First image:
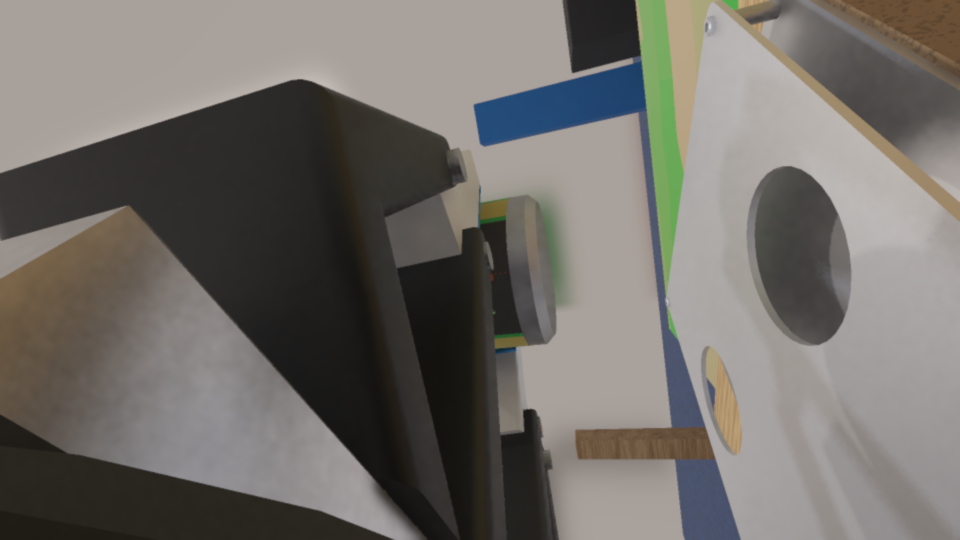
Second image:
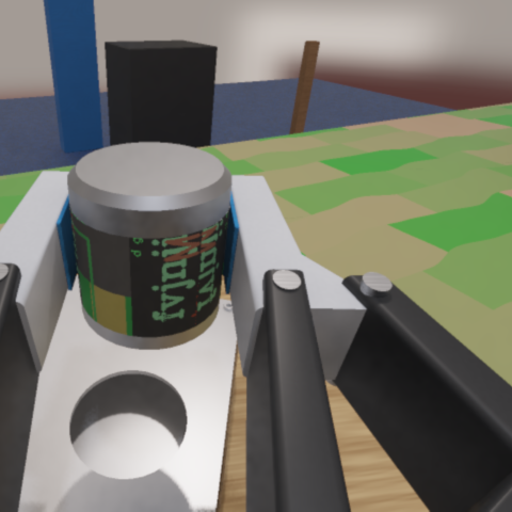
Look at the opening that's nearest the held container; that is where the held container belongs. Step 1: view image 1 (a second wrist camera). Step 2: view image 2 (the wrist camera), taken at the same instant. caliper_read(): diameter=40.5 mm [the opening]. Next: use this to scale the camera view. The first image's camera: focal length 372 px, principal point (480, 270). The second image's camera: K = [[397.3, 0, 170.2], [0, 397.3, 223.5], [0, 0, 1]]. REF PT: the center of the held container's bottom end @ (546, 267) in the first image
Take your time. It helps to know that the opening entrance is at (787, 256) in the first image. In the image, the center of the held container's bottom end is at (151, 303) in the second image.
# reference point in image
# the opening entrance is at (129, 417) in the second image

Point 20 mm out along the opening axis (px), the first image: (690, 267)
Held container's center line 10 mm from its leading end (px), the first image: (507, 272)
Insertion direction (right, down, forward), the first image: [0.96, -0.13, -0.25]
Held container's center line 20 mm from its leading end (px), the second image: (150, 241)
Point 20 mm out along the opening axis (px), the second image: (127, 378)
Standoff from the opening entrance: 53.6 mm
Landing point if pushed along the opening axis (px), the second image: (151, 426)
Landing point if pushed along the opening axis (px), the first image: (802, 233)
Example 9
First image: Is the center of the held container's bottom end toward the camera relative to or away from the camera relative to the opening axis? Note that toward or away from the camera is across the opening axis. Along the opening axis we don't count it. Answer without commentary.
Toward
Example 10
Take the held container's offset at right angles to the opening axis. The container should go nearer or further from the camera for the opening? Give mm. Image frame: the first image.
Further, 7.3 mm.
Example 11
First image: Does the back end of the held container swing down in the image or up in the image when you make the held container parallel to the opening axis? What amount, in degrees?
0°
